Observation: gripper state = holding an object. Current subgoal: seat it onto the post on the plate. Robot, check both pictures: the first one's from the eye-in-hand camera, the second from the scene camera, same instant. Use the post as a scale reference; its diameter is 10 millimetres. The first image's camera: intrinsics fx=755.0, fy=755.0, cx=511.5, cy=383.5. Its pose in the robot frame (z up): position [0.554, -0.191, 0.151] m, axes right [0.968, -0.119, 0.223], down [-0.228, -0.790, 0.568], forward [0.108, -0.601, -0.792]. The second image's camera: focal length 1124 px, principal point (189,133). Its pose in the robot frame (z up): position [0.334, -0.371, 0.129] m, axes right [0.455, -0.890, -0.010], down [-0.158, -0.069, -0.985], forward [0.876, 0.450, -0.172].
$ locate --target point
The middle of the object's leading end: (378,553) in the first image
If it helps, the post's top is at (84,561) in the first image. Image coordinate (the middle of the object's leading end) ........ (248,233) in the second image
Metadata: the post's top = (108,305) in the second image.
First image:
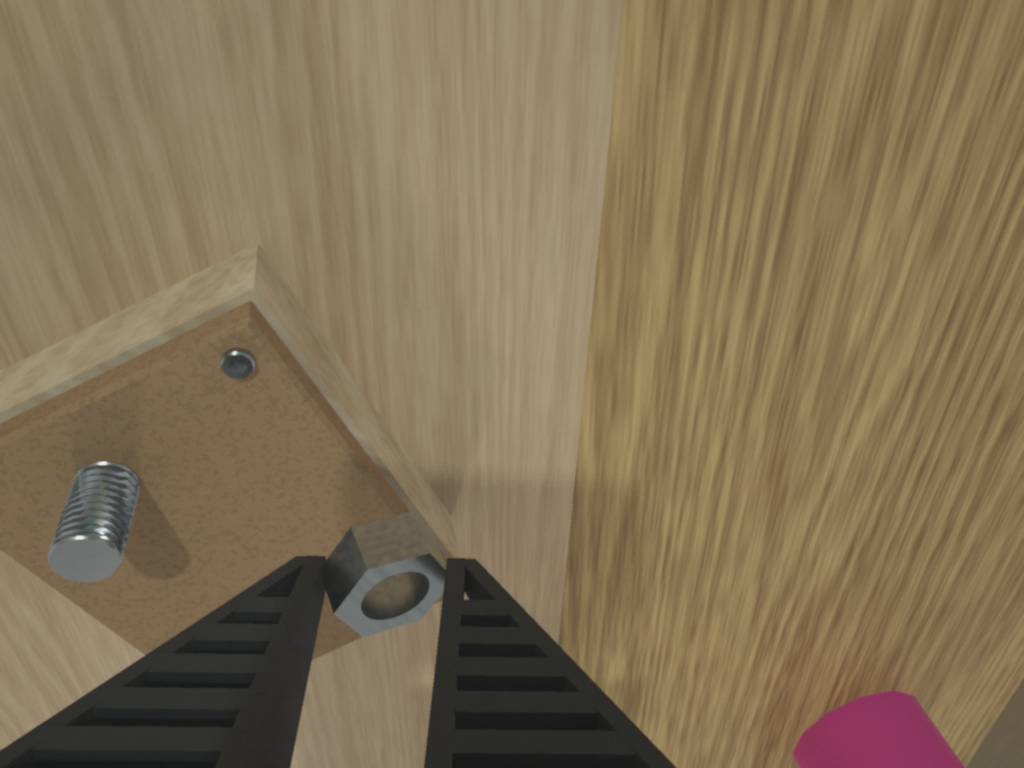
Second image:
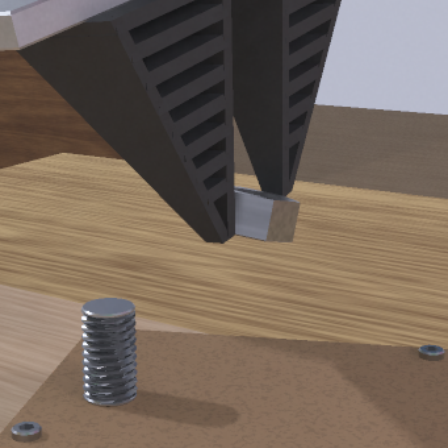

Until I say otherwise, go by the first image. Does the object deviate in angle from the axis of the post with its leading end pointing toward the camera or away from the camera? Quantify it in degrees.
Toward, 1.9°
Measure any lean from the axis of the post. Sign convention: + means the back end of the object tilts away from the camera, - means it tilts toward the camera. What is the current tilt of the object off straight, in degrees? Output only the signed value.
+1.9
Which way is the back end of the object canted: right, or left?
It's canted right.
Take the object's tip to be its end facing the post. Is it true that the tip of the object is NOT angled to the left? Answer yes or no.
no
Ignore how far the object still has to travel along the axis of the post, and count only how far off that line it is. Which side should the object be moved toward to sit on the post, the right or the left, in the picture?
left
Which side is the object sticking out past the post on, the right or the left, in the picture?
right
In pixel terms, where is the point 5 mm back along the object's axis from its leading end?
(388,577)
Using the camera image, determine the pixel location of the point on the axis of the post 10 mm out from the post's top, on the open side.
(68,616)
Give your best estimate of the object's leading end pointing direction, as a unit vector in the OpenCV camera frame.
[-0.43, -0.60, 0.68]
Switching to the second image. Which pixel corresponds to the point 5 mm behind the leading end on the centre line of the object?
(253,209)
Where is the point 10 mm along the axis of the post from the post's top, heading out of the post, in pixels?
(107,251)
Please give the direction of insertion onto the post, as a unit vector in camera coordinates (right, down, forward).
[0.01, 0.99, 0.17]
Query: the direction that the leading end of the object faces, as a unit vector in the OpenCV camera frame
[-0.19, 0.98, 0.04]
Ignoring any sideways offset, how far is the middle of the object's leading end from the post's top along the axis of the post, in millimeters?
4 mm
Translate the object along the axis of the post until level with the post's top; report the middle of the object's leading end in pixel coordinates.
(248,253)
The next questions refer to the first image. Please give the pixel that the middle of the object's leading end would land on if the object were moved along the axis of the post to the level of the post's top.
(375,532)
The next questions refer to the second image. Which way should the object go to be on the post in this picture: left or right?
left
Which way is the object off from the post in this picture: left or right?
right
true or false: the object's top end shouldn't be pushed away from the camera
true
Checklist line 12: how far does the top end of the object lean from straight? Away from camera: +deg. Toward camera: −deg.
7.5°
